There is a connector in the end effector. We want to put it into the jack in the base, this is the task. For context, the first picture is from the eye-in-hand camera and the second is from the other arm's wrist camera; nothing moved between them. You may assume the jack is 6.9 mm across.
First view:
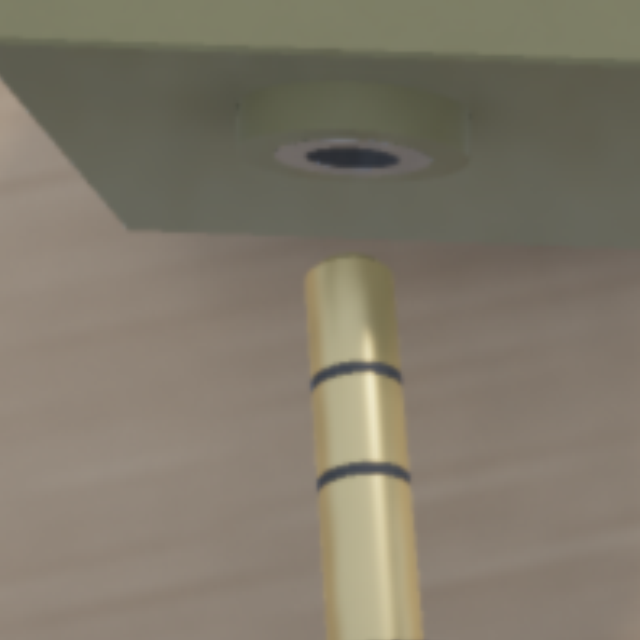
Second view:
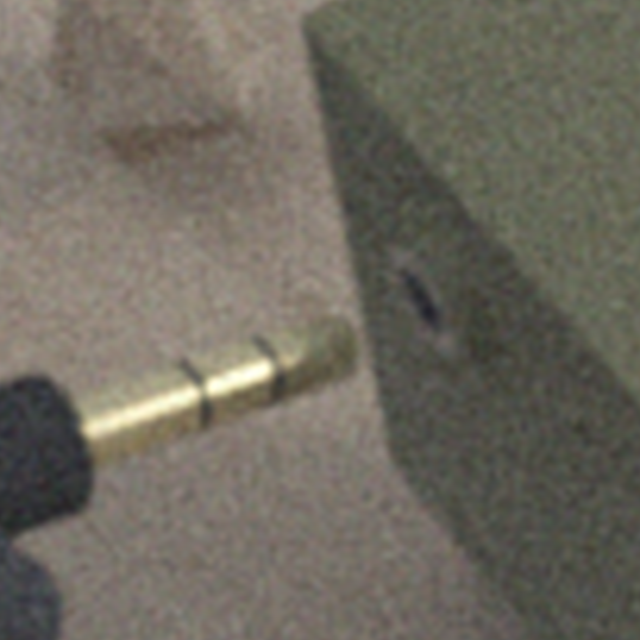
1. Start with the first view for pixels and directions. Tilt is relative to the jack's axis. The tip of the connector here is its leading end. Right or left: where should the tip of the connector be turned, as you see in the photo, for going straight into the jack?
right
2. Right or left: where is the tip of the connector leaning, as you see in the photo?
left
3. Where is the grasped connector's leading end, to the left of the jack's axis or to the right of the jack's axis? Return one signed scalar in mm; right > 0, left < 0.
0.0
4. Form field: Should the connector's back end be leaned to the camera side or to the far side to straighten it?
The back end should be leaned 20° to the far side.
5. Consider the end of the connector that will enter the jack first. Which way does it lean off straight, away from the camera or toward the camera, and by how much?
Away from the camera, 20°
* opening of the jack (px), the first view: [352, 157]
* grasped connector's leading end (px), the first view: [348, 268]
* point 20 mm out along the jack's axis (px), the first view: [341, 434]
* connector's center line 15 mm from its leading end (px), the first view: [362, 459]
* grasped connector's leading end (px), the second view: [345, 343]
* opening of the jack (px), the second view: [422, 301]
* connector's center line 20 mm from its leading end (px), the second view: [155, 408]
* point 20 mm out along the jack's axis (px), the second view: [226, 404]
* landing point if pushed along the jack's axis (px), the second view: [422, 302]
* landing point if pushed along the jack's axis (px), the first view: [352, 158]
